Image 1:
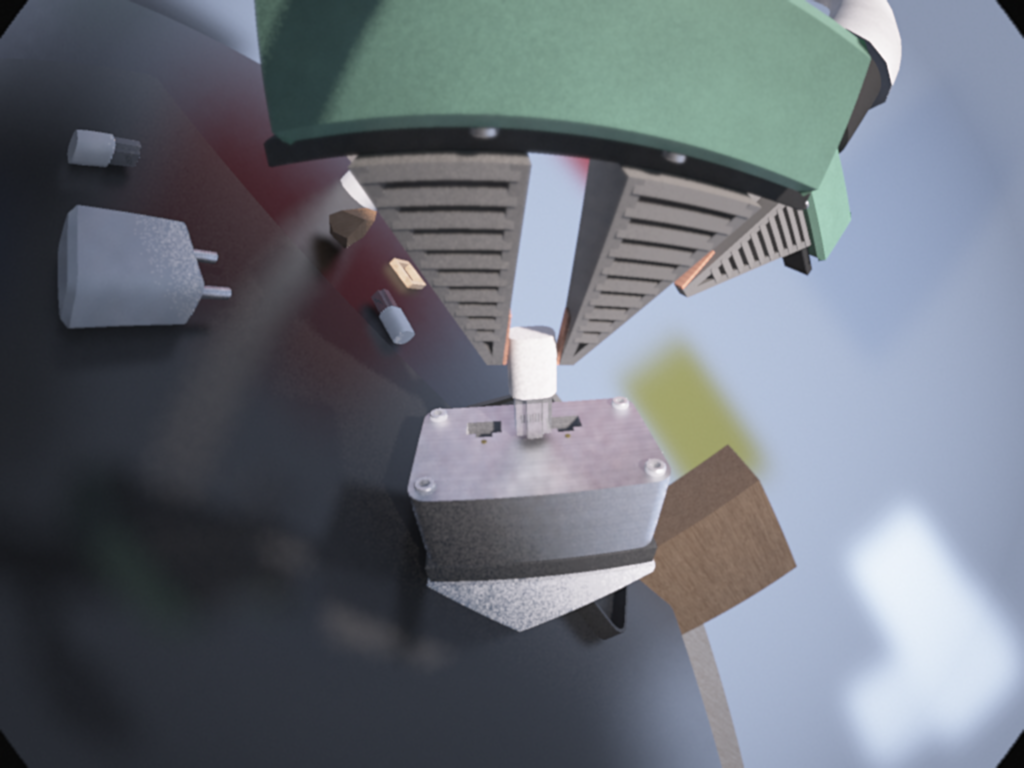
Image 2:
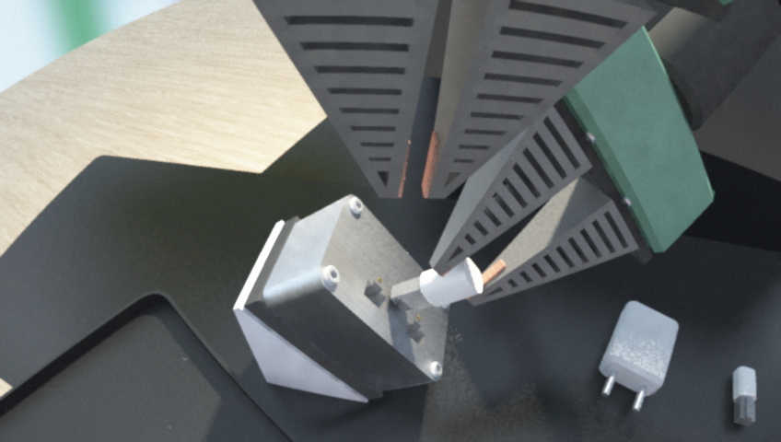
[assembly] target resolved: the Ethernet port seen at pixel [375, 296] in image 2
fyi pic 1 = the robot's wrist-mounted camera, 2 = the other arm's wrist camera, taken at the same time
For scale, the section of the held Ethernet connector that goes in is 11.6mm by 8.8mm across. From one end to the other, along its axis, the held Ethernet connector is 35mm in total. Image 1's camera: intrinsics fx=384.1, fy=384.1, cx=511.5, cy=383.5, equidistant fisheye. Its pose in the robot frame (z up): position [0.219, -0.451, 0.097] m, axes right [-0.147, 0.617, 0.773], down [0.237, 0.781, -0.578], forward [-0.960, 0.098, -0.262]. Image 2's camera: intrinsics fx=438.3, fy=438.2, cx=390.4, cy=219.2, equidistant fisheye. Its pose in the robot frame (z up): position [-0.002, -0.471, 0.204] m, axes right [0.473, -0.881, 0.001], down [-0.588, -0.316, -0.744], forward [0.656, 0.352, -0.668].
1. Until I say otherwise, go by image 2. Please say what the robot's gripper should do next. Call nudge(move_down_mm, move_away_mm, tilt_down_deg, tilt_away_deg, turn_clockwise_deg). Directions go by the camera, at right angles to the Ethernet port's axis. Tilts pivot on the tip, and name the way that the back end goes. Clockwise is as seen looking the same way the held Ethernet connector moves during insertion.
nudge(-4.4, -12.2, 0, 0, 2)
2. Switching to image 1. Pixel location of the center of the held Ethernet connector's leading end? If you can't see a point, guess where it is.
[532, 429]
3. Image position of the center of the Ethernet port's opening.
[563, 422]
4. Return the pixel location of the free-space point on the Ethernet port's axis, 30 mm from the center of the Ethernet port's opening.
[565, 344]
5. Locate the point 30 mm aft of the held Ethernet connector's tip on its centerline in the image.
[531, 347]
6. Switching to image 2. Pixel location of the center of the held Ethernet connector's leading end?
[399, 299]
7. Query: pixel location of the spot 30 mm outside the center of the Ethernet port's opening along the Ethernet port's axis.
[440, 274]
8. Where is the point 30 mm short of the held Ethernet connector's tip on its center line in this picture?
[462, 279]
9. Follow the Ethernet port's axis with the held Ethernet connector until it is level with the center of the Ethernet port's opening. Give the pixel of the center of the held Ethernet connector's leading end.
[395, 301]
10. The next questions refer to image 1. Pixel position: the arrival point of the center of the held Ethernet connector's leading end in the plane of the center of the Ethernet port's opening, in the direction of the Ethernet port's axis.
[533, 434]
